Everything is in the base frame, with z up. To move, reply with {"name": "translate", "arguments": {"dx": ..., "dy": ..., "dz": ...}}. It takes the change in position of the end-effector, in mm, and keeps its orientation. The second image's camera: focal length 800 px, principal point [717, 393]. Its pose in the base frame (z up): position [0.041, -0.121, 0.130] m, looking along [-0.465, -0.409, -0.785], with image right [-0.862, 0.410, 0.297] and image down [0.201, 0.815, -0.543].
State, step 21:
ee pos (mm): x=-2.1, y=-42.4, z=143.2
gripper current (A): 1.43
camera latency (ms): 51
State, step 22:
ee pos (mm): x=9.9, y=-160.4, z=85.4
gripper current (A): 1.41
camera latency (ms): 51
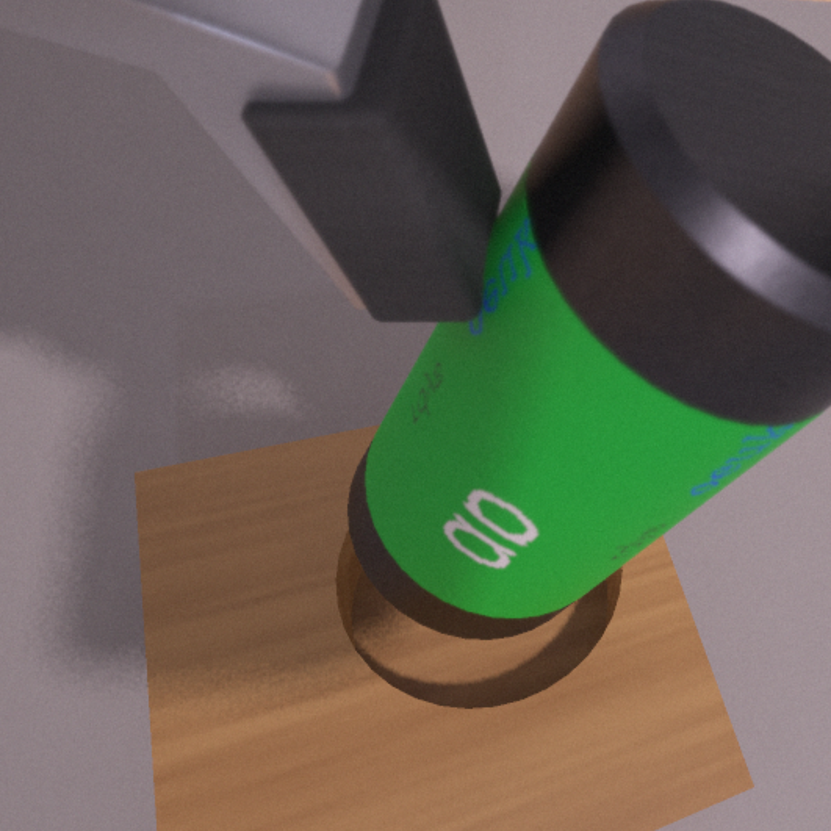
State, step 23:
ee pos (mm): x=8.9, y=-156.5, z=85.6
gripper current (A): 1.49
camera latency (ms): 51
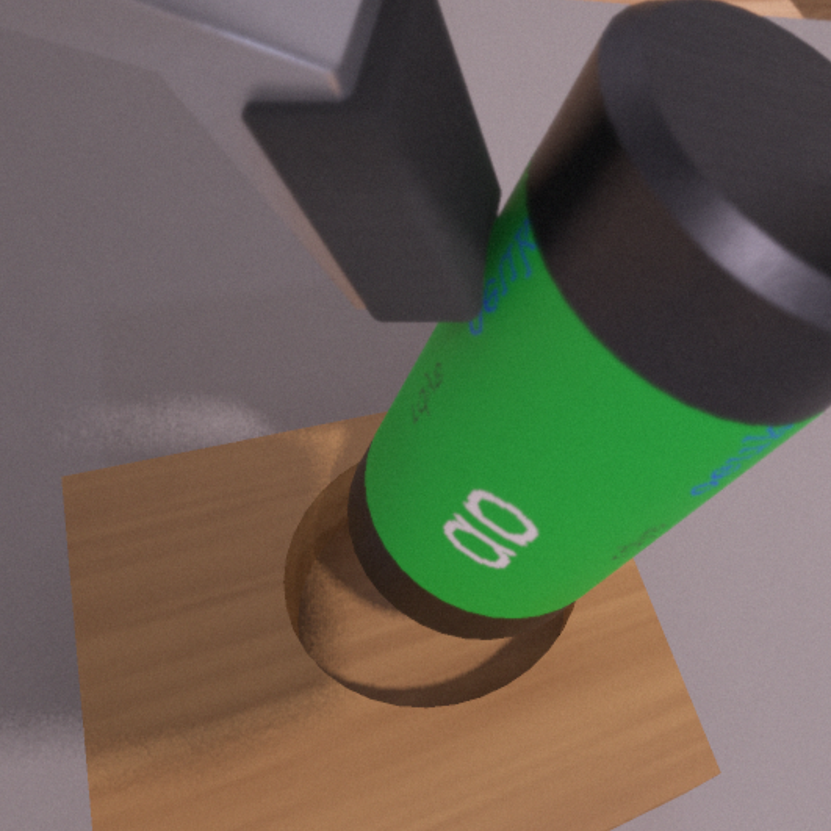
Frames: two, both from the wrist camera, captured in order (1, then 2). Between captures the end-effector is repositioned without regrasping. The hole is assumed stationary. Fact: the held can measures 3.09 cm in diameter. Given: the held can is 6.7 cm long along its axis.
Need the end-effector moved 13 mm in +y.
{"name": "translate", "arguments": {"dx": 0.0, "dy": 13.0, "dz": 0.0}}
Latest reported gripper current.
1.49 A
